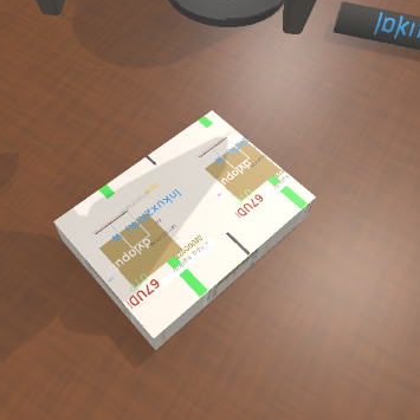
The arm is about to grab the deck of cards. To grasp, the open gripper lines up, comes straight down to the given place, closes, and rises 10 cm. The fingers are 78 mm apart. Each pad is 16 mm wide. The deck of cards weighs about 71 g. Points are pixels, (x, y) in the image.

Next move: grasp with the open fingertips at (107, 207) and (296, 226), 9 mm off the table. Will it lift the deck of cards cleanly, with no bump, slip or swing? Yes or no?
No
